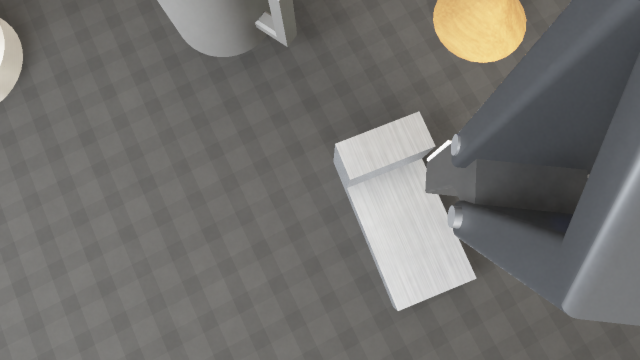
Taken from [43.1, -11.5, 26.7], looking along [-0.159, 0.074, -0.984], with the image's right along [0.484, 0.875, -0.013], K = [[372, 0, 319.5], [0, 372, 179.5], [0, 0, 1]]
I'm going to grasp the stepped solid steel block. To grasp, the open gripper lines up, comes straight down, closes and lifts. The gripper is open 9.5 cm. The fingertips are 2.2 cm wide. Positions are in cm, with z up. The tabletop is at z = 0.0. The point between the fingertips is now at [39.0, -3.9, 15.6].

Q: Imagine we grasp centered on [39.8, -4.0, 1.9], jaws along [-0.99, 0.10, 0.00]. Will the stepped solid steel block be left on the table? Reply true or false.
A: false

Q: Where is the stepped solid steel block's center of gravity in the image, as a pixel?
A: [395, 198]
